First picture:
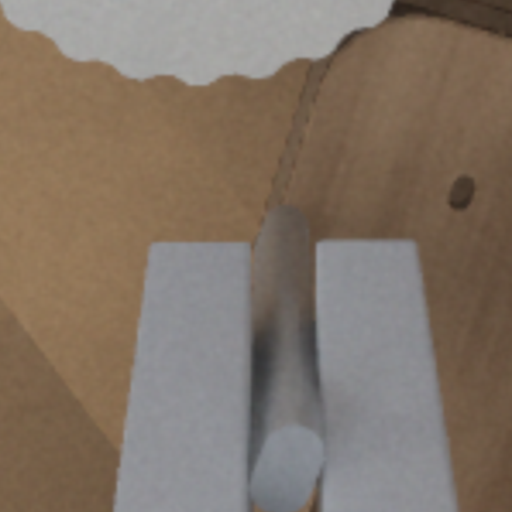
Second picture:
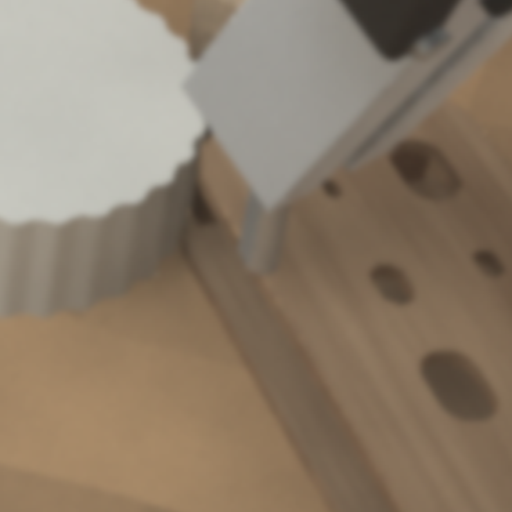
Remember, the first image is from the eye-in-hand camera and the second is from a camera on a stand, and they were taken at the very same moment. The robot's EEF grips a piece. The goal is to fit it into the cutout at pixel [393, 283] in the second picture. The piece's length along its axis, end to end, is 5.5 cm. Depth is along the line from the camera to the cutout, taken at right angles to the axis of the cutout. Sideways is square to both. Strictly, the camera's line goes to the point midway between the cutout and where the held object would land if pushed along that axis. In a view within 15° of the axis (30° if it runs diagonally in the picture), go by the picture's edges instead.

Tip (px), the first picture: [281, 238]
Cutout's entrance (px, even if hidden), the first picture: [402, 362]
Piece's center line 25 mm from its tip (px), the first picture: [283, 325]
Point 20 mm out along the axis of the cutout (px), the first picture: [417, 445]
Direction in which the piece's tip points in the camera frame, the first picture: [-0.01, -0.26, 0.96]
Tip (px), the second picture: [258, 256]
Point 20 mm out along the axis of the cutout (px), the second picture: [420, 180]
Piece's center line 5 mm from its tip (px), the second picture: [263, 231]
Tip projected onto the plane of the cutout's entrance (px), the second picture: [258, 257]
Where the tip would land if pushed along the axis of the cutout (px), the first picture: [281, 237]

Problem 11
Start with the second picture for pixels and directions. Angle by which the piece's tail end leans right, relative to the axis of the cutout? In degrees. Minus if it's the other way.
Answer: -1

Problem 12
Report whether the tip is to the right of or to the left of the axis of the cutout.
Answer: Left

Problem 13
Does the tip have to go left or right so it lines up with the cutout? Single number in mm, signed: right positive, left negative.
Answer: +18.2

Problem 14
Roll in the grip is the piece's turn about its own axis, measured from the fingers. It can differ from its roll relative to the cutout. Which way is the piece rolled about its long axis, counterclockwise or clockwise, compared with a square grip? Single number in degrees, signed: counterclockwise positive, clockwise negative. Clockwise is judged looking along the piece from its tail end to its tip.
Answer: -20

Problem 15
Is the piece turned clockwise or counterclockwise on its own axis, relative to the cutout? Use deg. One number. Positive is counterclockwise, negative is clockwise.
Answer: -3

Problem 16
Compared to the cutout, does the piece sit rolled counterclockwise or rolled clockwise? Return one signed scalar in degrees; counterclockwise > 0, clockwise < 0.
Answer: -3

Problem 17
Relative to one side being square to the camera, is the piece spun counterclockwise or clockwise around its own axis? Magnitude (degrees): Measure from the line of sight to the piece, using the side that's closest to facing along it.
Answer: 30° counterclockwise

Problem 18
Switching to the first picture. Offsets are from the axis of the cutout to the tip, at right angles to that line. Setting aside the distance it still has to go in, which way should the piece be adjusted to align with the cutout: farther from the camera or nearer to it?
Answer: Farther
